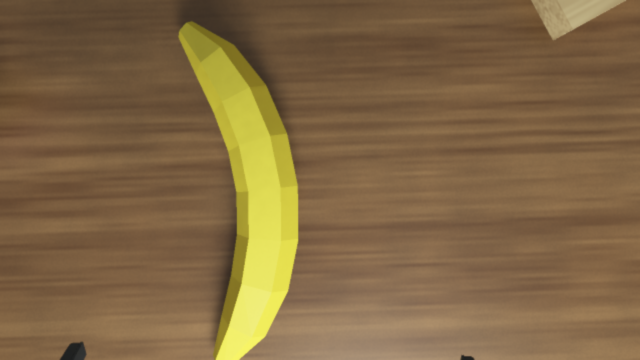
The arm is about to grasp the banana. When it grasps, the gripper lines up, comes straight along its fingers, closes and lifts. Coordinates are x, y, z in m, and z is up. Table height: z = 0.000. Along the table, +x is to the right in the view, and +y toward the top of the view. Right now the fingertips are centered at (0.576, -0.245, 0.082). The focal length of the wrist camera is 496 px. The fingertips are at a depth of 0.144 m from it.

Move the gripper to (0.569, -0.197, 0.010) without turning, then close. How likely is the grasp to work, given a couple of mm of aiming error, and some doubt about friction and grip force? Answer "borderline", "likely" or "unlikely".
likely

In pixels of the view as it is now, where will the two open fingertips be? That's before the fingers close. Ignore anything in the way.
(143, 182) and (393, 192)

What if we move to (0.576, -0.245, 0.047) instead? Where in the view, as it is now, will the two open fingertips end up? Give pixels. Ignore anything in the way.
(130, 314) and (431, 325)

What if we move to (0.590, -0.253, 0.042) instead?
(171, 331) and (464, 341)

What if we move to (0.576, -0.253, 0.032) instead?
(144, 326) and (422, 335)
